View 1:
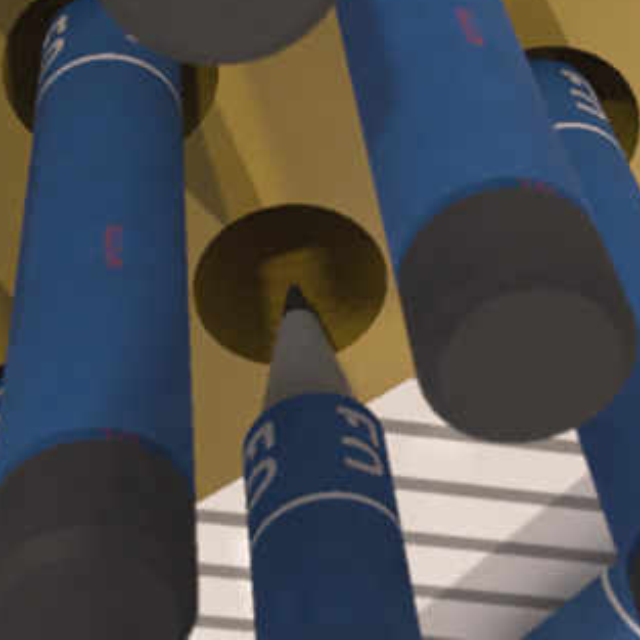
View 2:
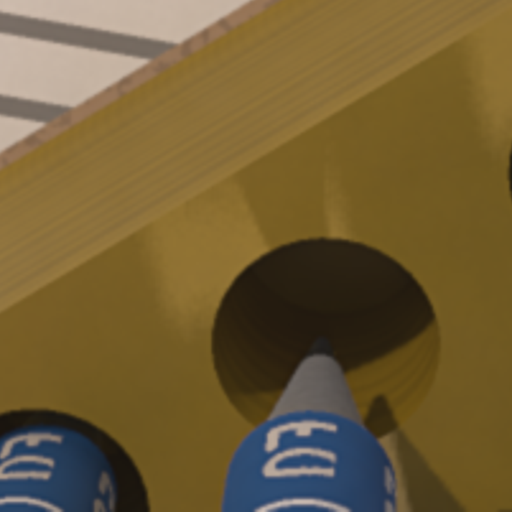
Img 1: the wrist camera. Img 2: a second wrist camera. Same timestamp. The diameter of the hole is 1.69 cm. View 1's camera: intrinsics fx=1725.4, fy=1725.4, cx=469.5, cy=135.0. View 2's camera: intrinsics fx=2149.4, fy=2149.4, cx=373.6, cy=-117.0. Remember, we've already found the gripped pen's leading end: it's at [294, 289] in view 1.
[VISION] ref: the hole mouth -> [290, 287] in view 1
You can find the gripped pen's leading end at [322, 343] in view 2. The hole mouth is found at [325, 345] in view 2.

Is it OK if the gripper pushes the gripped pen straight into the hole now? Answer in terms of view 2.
Yes. It's lined up and straight, so guide it straight in.
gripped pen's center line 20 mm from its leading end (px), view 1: [312, 435]
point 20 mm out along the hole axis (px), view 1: [309, 433]
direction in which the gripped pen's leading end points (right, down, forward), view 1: [-0.16, -0.48, 0.86]
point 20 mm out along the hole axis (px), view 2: [315, 476]
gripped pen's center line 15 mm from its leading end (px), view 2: [314, 439]
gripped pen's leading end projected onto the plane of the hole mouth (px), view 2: [322, 342]
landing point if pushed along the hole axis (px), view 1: [294, 288]
